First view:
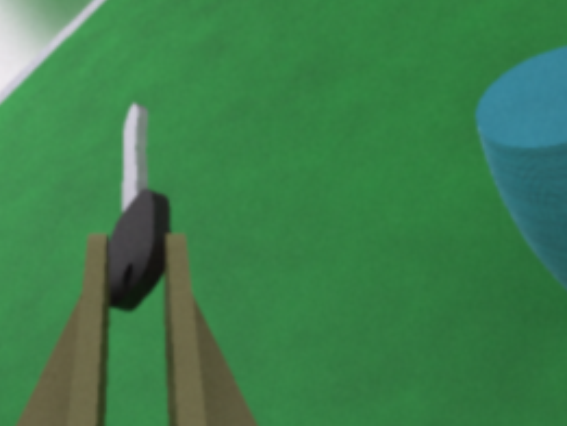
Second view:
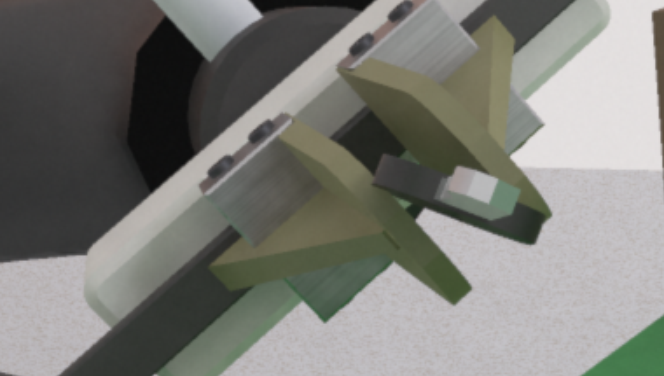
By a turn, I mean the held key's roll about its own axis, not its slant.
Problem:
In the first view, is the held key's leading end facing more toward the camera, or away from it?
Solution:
away
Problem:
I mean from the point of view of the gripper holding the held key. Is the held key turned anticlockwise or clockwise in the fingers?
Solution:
clockwise
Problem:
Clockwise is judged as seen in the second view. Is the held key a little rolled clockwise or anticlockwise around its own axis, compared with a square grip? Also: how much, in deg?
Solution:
anticlockwise, 27°
